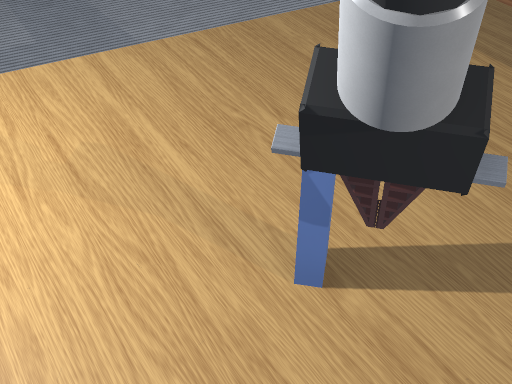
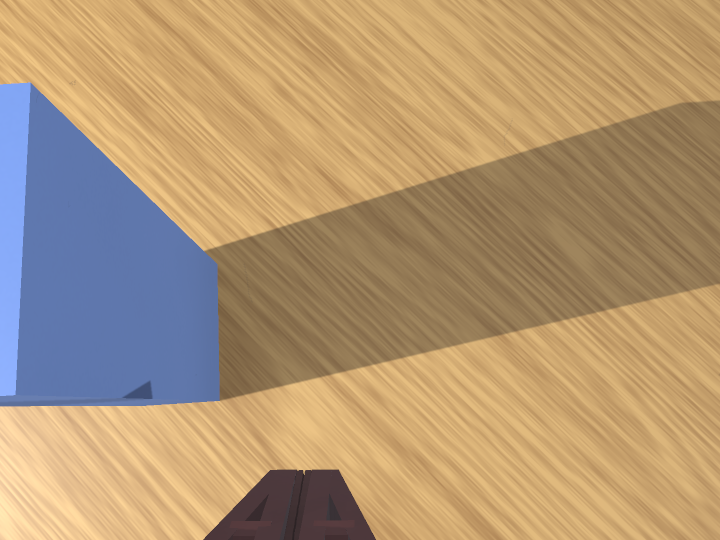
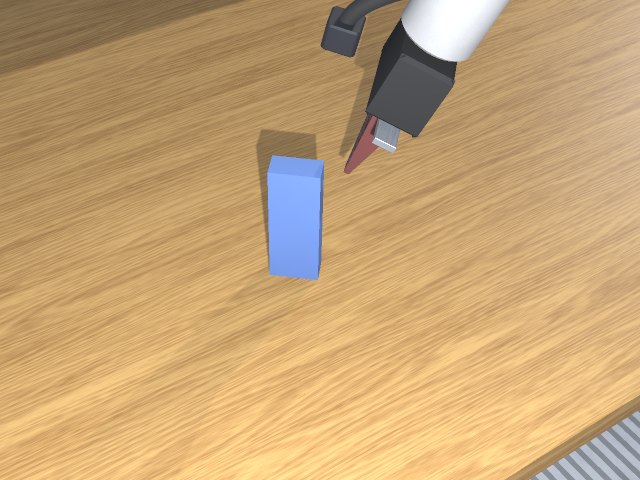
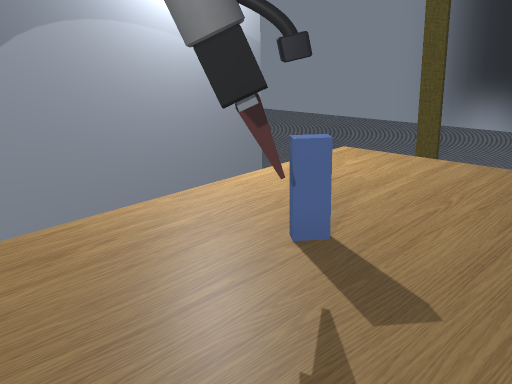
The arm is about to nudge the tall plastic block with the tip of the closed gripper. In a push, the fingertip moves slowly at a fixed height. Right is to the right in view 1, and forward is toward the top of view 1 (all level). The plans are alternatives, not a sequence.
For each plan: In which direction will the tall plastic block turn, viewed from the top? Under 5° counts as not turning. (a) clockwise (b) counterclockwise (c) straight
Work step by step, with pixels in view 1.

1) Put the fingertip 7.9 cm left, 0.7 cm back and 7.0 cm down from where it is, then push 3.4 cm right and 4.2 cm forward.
Center of mass: (316, 212)
Path: (260, 301) to (302, 263)
The line of the push goes through the center of mass.
That leaves almost no lever to turn it.
Answer: c

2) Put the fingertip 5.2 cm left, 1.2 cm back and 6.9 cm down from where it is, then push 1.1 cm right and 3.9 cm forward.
Center of mass: (316, 212)
Path: (296, 306) to (307, 269)
The line of the push goes through the center of mass.
That leaves almost no lever to turn it.
Answer: c

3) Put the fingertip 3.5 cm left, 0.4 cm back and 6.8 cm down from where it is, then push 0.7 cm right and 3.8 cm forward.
Center of mass: (316, 212)
Path: (318, 297) to (323, 262)
Looking along the push, its line passes 1.0 cm right of the center of mass.
Pushing on the right turns it counterclockwise.
Answer: b
